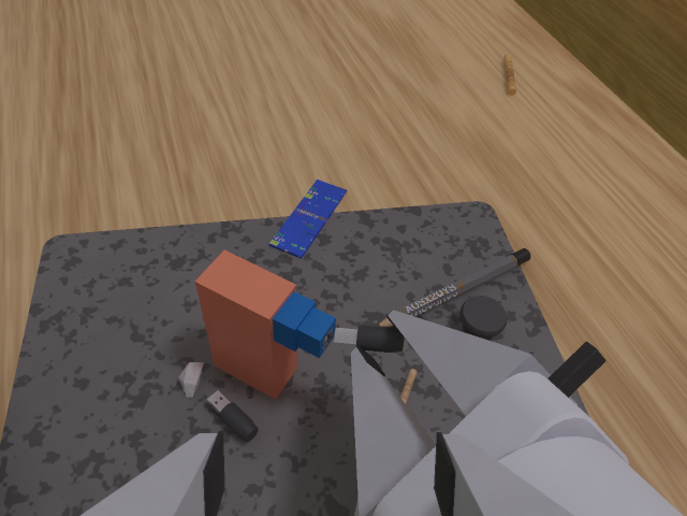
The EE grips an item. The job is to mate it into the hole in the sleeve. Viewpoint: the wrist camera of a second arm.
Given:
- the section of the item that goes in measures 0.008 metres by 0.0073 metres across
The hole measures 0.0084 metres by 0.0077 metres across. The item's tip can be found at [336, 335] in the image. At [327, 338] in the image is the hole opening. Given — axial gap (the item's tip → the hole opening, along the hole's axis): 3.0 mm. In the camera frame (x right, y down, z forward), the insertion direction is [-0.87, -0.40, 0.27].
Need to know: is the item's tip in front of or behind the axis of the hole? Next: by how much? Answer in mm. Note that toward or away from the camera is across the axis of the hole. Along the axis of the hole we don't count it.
Can't tell exactly from this view: probably between 1.0 mm in front and 9.0 mm behind. I'd look again from closer, or from another side.

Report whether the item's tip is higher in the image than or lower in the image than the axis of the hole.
Higher

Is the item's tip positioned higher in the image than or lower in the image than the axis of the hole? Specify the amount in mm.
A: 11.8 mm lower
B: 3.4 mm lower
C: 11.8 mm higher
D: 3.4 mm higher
D

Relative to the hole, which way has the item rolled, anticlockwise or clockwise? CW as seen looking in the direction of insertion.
Anticlockwise

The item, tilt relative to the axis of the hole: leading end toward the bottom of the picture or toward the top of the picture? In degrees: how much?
20.4° down

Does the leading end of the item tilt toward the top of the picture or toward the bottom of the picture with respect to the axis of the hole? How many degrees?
20.4° down
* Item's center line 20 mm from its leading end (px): [375, 338]
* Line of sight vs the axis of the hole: 76.2°
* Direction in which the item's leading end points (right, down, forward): [-0.96, -0.05, 0.27]
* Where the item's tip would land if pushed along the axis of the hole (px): [331, 332]
